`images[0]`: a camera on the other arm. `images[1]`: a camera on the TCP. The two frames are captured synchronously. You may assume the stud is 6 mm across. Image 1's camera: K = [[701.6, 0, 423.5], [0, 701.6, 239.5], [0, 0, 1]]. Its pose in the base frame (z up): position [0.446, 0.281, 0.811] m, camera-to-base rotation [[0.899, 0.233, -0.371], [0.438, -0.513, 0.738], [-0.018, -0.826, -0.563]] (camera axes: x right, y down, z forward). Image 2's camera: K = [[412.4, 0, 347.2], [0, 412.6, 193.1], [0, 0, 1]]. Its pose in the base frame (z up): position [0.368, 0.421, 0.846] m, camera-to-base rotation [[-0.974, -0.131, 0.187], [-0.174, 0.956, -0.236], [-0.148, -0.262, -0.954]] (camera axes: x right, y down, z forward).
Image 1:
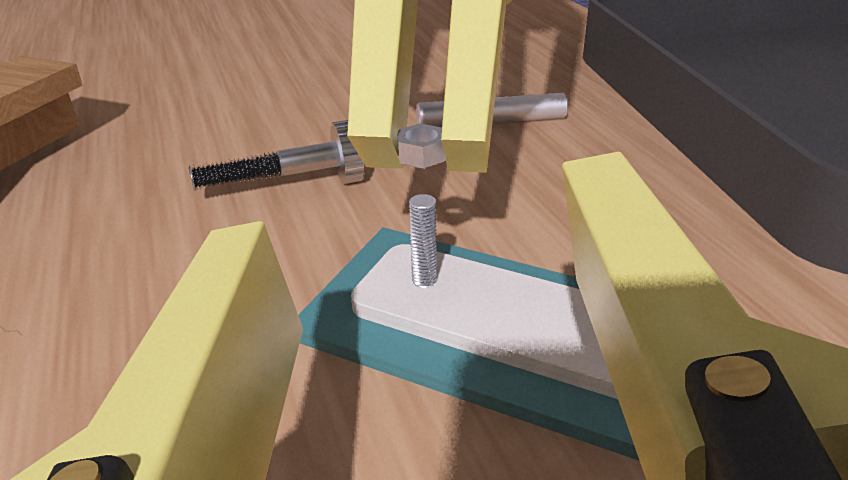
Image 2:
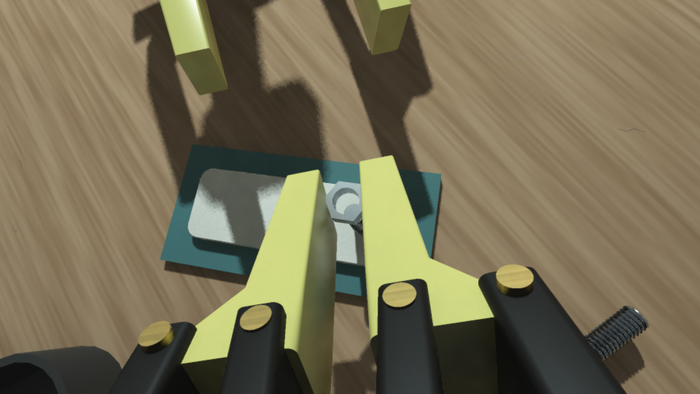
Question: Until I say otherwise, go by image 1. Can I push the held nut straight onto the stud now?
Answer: Yes. It's lined up and straight, so push it straight on.
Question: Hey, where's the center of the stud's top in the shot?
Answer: (422, 200)
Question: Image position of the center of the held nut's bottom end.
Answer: (421, 156)
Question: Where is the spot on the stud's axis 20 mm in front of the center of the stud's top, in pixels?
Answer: (420, 115)
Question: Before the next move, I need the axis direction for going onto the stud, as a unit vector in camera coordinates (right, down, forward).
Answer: [0.02, 0.83, 0.56]
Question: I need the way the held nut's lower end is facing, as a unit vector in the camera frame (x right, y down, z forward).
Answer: [0.02, 0.82, 0.57]
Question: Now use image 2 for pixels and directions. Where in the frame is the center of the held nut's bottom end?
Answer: (348, 205)
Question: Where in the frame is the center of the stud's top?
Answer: (353, 213)
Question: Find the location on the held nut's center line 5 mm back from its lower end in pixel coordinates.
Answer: (345, 200)
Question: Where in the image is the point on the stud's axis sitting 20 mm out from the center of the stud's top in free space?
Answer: (342, 195)
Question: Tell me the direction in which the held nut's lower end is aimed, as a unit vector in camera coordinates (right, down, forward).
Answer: [0.15, 0.27, 0.95]
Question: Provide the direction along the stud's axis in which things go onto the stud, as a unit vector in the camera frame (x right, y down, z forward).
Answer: [0.15, 0.26, 0.95]
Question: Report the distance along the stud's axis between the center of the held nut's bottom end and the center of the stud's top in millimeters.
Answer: 11 mm
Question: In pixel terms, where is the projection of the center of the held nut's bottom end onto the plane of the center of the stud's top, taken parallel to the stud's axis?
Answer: (354, 214)
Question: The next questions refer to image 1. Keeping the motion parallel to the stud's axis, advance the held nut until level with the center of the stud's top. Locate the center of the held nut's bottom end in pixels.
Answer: (422, 200)
